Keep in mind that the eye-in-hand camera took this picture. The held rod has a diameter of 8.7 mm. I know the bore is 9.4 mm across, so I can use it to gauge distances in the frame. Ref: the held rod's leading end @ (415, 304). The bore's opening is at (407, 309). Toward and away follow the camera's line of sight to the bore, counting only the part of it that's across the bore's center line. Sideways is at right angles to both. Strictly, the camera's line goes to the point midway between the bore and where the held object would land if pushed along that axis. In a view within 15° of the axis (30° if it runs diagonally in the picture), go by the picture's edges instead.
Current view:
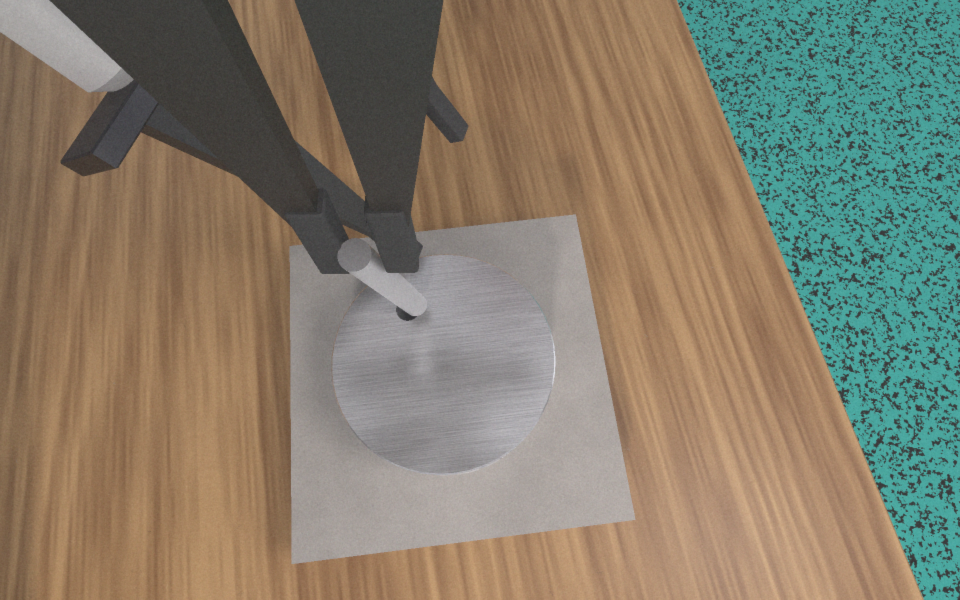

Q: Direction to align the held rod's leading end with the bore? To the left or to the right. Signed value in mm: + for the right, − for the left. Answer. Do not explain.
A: -3.5

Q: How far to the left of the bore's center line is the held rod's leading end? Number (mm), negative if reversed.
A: -3.5

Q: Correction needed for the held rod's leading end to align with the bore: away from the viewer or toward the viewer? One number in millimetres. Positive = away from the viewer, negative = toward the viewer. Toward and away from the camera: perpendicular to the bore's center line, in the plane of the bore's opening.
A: 2.0

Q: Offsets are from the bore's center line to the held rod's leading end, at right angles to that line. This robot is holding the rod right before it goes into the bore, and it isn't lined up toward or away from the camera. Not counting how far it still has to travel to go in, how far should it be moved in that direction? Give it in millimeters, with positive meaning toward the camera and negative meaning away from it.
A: -2.0 mm

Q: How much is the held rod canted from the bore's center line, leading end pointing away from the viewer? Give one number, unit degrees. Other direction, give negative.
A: 5

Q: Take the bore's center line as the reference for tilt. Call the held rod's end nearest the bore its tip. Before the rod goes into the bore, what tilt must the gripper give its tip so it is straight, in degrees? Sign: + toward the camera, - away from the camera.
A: +5°

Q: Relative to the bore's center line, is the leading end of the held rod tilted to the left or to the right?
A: Right

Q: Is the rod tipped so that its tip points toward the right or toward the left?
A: Its tip points toward the right.

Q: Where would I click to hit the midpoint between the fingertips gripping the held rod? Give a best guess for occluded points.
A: (370, 261)

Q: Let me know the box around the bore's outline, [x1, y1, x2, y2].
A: [396, 298, 419, 320]

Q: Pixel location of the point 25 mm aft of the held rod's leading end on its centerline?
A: (399, 291)

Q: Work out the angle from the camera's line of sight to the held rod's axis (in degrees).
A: 16°

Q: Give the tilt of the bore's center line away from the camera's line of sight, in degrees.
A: 19°

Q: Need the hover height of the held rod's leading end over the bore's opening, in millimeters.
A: 7.0 mm

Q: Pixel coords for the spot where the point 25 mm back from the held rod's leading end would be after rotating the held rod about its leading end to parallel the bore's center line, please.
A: (406, 282)

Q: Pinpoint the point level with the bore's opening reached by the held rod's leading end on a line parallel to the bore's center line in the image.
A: (418, 310)
